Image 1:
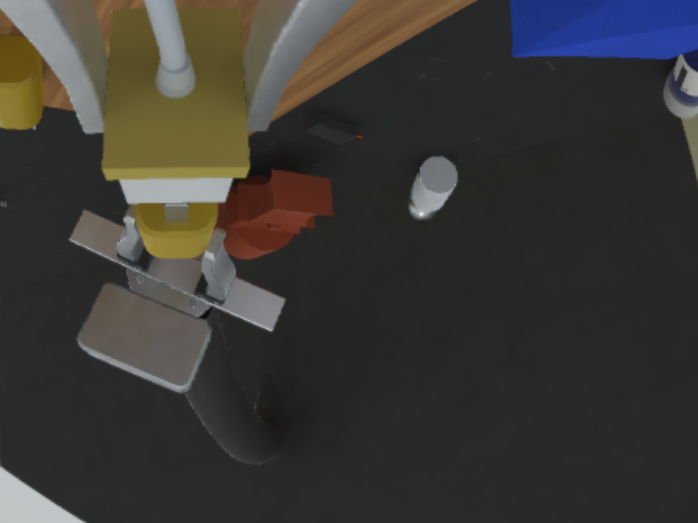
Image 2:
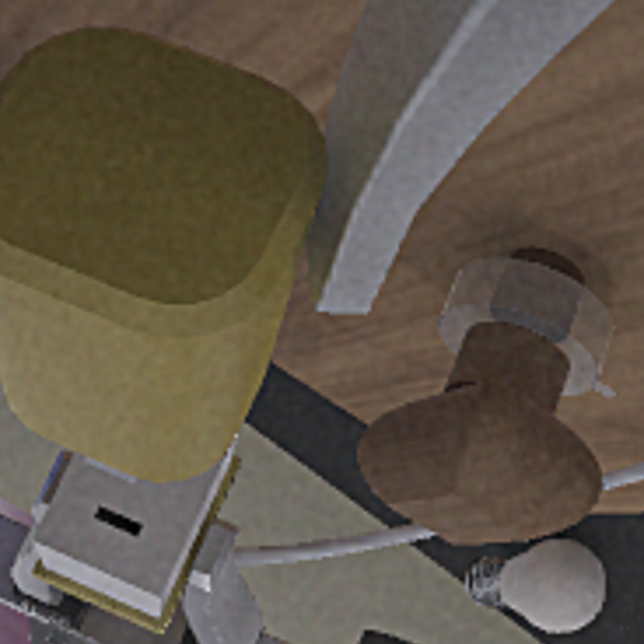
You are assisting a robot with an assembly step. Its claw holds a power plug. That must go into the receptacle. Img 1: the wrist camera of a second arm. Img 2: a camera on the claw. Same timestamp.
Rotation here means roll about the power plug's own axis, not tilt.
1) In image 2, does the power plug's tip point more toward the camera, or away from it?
away
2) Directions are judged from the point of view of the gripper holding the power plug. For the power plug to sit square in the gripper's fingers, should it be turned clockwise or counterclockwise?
counterclockwise
